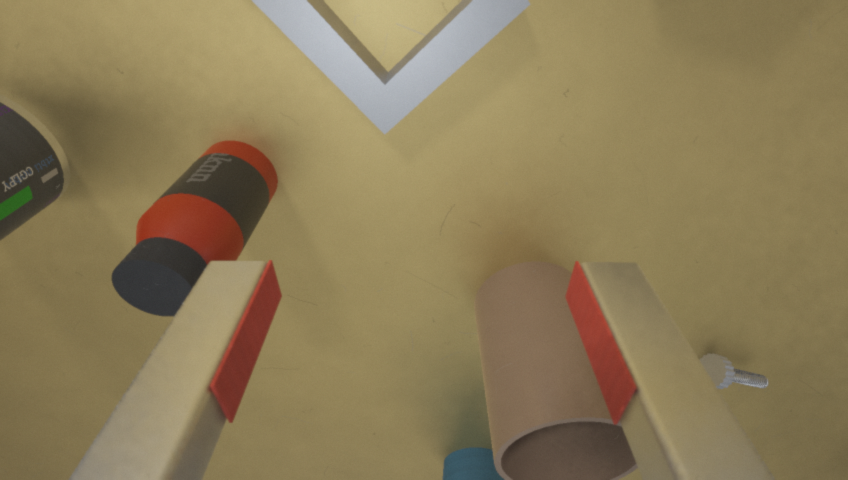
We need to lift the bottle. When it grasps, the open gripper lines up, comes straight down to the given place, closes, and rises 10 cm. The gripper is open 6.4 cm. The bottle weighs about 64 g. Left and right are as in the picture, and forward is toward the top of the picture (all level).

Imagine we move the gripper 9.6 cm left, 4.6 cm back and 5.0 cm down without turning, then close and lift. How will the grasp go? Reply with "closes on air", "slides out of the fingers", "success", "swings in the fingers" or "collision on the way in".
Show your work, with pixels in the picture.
Open fingertips: (87, 279) and (255, 280)
Their height above the table: 7.9 cm
Way in: clear.
The fingers overlap it by 0.9 cm from their tips.
Width at the pads: 2.7 cm
Once gripped, the pads press on it head-on.
Weight: about 64 g
Center of mass: (209, 216), 0.3 cm horizontally from the middle of where it's gripped
The pads can hold that.
Answer: success
